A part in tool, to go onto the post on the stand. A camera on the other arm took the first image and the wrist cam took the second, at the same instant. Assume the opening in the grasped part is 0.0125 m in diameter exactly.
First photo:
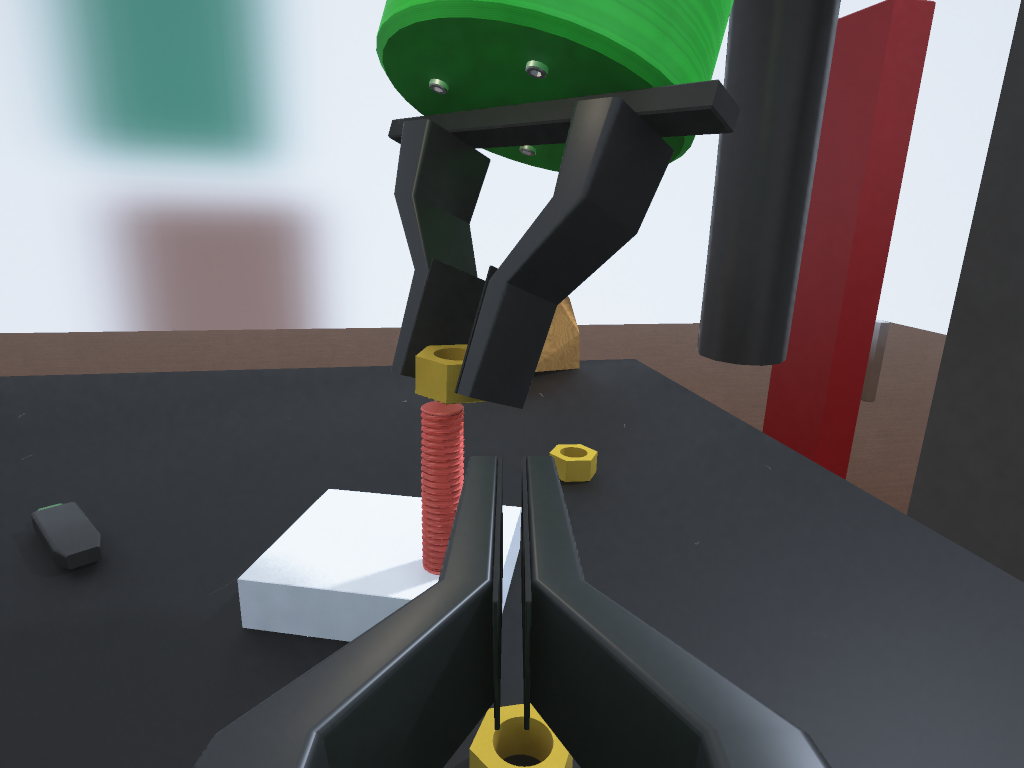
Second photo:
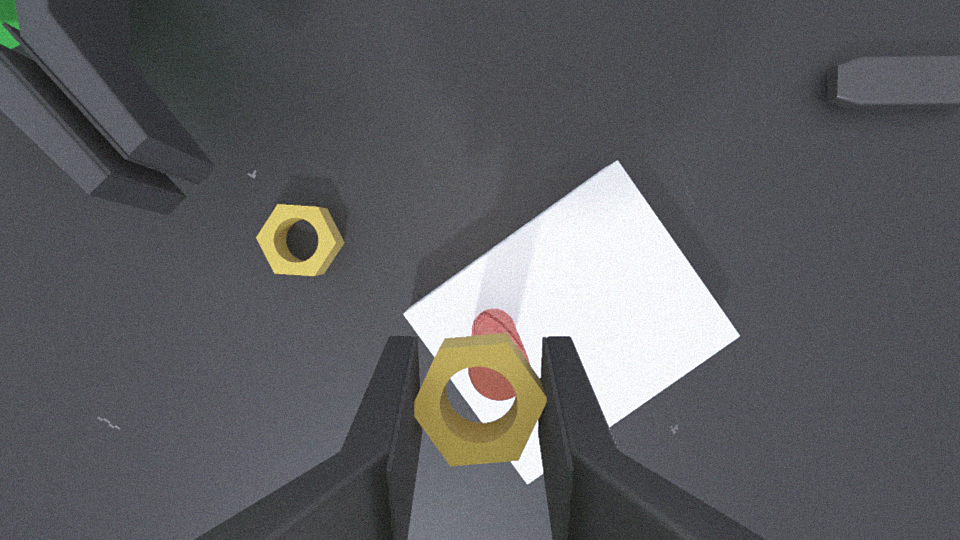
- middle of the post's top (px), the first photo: [442, 406]
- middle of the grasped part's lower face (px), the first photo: [456, 391]
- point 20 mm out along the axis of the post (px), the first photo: [442, 333]
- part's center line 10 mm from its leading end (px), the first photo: [457, 354]
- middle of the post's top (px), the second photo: [499, 371]
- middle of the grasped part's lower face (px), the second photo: [481, 388]
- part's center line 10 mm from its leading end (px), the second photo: [478, 404]
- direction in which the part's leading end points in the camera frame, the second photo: [0.04, -0.06, 1.00]
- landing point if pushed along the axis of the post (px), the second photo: [481, 381]
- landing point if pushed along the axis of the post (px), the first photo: [456, 408]
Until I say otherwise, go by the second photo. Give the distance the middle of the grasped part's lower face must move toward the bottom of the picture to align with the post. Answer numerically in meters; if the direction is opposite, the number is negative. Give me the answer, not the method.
-0.0020
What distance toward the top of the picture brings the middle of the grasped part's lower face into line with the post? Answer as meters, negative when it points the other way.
0.0020
